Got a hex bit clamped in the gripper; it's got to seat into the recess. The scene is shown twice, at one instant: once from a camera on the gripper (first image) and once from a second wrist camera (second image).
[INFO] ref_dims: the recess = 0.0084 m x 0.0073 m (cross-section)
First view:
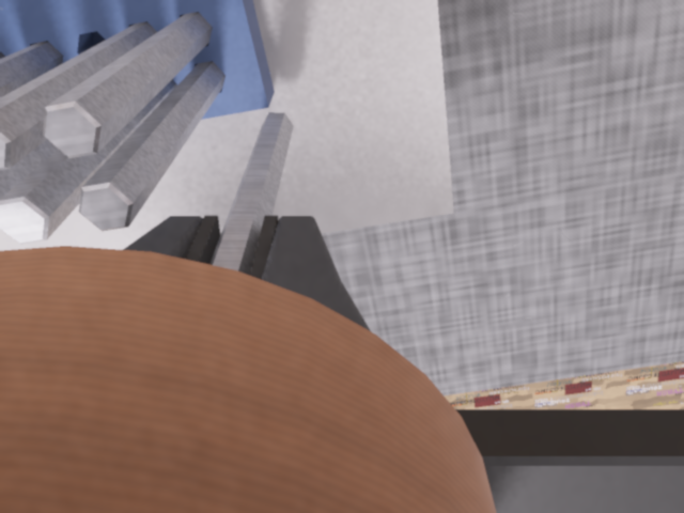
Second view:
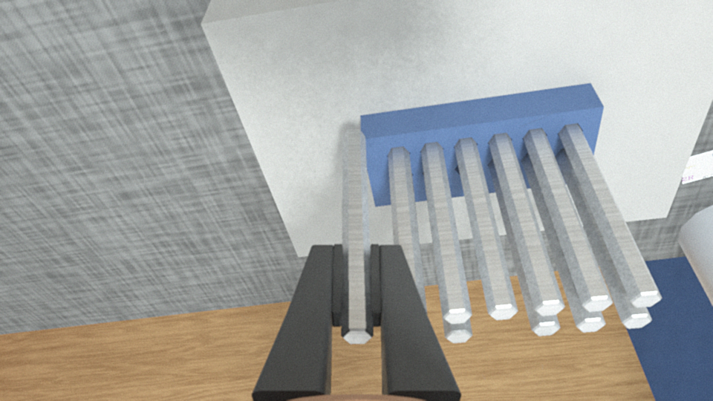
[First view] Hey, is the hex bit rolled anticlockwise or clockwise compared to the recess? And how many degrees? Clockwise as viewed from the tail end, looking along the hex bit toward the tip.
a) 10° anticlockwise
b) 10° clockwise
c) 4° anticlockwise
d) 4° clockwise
b
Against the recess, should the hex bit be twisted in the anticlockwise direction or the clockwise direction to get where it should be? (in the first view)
anticlockwise
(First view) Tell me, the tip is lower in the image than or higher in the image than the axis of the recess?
lower
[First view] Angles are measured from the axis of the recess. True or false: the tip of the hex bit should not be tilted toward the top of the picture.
True
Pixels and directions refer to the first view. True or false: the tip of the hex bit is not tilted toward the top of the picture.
False
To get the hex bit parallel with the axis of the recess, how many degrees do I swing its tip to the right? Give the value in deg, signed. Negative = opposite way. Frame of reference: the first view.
-1
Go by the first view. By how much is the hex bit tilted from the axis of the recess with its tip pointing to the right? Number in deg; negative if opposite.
1
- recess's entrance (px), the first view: [94, 49]
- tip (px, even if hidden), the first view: [277, 125]
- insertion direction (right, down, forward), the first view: [0.00, -0.53, 0.85]
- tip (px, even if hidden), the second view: [354, 136]
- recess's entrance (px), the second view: [466, 168]
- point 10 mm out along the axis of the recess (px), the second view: [470, 187]
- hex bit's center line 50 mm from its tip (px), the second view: [356, 251]
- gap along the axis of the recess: 2.4 mm
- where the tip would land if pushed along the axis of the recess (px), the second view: [354, 131]
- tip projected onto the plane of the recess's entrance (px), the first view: [278, 122]
